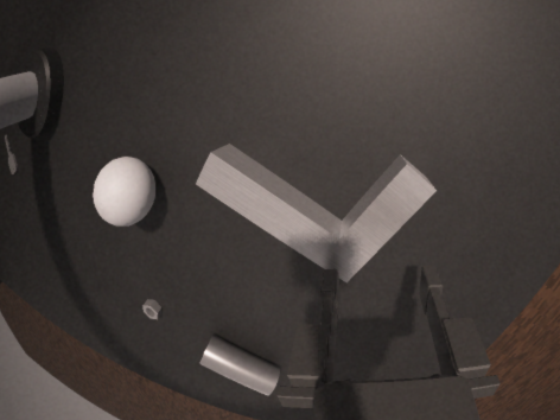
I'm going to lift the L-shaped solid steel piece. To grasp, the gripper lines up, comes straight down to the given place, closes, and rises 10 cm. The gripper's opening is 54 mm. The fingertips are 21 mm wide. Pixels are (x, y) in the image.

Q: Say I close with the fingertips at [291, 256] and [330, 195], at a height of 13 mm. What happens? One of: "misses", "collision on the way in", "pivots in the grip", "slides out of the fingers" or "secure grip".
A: secure grip
